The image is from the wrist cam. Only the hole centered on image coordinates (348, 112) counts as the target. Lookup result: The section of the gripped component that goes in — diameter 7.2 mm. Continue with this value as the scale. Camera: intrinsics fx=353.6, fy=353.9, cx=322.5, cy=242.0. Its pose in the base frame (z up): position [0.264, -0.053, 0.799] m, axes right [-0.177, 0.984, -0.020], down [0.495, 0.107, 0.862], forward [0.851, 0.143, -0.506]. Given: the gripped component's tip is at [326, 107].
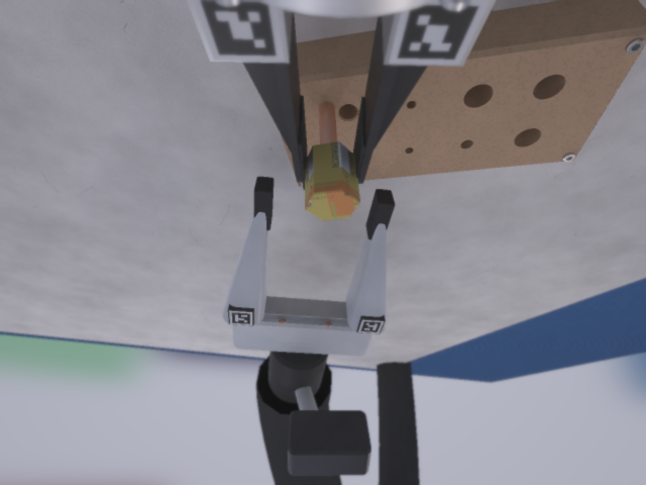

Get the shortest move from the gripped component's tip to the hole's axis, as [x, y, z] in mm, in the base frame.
[1.1, 10.0, 0.0]
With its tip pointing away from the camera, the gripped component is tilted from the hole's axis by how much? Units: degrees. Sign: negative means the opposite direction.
-0.4
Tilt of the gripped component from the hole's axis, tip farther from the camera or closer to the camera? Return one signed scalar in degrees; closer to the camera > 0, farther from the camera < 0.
0.4
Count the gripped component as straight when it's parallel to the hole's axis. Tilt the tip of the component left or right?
Right
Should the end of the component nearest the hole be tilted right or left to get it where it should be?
right
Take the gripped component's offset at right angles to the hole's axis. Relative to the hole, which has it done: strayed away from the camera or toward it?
toward
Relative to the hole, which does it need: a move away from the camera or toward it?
away
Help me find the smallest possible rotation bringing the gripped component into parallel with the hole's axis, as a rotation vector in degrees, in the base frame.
[3, 0, 0]
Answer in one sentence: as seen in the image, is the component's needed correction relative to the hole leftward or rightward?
Its needed correction is rightward.
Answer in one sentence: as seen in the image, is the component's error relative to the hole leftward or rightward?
Its error is leftward.
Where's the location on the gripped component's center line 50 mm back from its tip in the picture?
[331, 198]
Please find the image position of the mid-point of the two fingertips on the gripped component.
[330, 169]
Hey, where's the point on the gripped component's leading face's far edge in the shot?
[326, 114]
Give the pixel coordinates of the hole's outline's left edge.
[339, 113]
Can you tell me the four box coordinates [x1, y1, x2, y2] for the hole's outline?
[339, 105, 357, 120]
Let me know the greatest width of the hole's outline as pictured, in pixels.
19 px
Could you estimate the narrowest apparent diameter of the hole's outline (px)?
15 px
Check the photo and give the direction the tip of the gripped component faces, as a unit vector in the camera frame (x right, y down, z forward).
[-0.03, -0.86, 0.50]
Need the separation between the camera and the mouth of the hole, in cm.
16.9 cm
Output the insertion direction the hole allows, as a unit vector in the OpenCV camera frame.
[0.02, -0.86, 0.51]
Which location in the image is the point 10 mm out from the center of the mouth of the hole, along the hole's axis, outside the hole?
[348, 128]
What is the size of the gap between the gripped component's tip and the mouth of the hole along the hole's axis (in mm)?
0 mm
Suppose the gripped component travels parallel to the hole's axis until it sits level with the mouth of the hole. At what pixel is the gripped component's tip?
[326, 107]
